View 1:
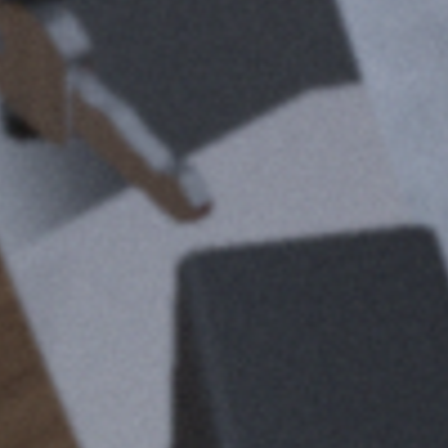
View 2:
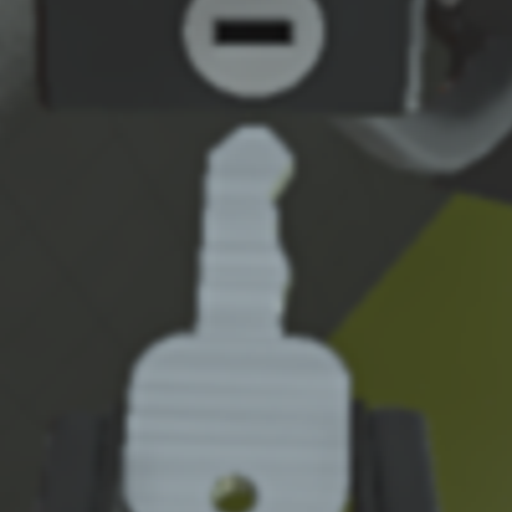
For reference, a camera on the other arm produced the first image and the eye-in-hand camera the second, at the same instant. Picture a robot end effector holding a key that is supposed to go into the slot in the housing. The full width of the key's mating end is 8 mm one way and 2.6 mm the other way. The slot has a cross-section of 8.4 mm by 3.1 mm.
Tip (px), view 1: (204, 210)
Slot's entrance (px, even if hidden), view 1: (267, 333)
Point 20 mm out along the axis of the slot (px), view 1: (231, 182)
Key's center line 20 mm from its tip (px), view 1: (90, 108)
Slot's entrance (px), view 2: (253, 32)
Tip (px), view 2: (254, 136)
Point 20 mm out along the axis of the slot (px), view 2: (254, 118)
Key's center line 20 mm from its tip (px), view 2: (244, 327)
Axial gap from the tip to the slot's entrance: 16.5 mm
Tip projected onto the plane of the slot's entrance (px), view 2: (253, 64)
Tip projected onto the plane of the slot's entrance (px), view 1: (232, 337)
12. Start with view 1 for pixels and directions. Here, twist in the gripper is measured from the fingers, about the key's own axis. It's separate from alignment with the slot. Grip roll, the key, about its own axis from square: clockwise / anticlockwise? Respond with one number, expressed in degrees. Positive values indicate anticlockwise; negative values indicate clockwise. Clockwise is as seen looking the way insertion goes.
1
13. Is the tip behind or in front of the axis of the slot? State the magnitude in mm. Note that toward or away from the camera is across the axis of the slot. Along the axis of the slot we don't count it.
0.7 mm in front
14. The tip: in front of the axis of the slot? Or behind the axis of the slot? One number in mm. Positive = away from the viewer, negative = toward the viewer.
-0.7
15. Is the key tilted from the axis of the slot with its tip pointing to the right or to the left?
Right
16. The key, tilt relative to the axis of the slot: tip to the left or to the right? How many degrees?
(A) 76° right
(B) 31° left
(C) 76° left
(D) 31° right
D
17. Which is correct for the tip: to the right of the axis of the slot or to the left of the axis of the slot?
Left
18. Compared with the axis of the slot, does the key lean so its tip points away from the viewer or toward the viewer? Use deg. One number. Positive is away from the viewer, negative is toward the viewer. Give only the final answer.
4
